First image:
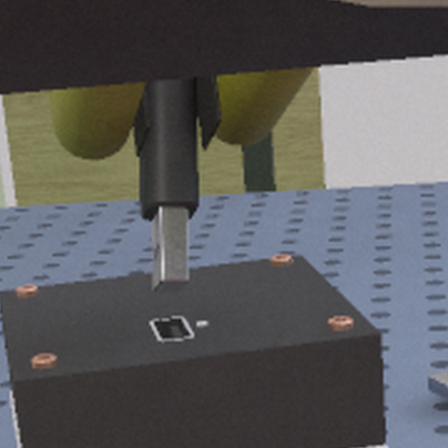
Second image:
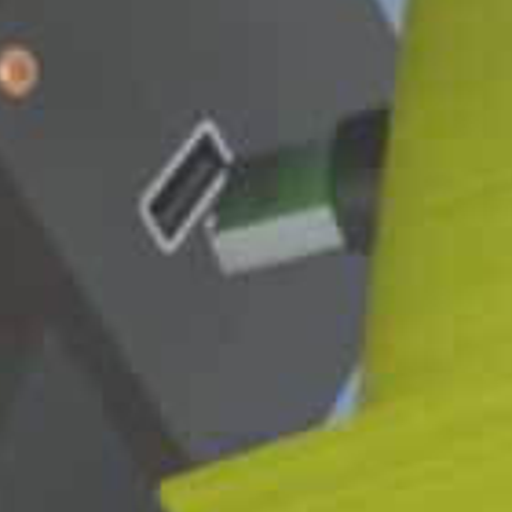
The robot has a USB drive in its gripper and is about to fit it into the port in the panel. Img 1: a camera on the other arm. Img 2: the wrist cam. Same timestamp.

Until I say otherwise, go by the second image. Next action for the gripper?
Tilt the USB drive's tail end 6 degrees toward the bottom of the picture and 22 degrees nearer to the camera, pivoting on its tip. Shift the USB drive 3.5 mm toward the top of the picture and 5.4 mm further from the camera. Then guide it straight in.
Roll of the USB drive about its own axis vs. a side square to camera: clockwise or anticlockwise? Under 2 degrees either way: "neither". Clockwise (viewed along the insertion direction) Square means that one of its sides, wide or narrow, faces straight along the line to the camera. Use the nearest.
anticlockwise
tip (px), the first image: x=170, y=286
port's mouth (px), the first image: x=171, y=329
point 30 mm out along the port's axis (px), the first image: x=154, y=151
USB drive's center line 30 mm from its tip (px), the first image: x=167, y=104
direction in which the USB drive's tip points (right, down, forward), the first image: [0.02, 1.00, 0.01]
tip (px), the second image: x=224, y=217
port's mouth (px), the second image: x=188, y=184
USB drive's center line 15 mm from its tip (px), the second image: x=376, y=178
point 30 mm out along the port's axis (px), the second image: x=436, y=149
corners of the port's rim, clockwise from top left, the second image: x=207, y=125, x=229, y=164, x=167, y=247, x=143, y=206
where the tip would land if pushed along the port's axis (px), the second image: x=153, y=226
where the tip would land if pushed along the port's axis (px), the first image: x=175, y=339
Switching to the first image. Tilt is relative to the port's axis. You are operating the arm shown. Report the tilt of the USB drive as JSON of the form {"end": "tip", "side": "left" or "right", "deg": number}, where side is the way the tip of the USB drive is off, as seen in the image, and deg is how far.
{"end": "tip", "side": "left", "deg": 5}
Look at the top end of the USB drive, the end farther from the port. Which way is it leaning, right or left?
Right
